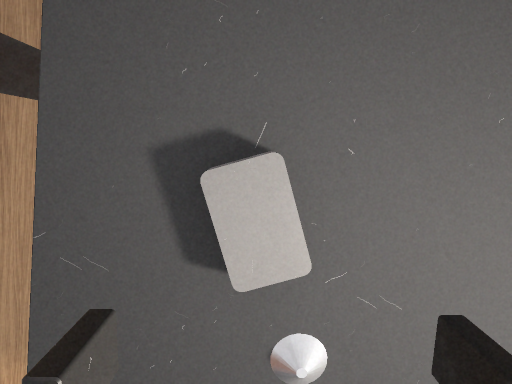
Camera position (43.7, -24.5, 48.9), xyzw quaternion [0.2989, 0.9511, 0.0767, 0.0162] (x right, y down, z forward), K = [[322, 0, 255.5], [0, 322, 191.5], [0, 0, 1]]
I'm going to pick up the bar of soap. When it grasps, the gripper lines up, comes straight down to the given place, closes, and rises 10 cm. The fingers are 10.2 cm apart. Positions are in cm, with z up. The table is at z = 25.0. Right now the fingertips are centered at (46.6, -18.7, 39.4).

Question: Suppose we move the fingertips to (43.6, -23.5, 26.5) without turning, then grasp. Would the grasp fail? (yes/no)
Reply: yes

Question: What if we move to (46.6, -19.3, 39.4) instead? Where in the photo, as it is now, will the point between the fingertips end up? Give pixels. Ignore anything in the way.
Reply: (267, 329)

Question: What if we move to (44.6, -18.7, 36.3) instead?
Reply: (312, 271)

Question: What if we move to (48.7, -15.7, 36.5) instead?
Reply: (271, 379)

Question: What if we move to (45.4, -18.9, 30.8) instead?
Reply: (281, 238)

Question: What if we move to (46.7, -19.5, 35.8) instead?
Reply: (259, 277)

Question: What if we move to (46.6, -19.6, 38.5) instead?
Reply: (261, 308)

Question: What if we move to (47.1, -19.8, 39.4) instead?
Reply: (246, 324)
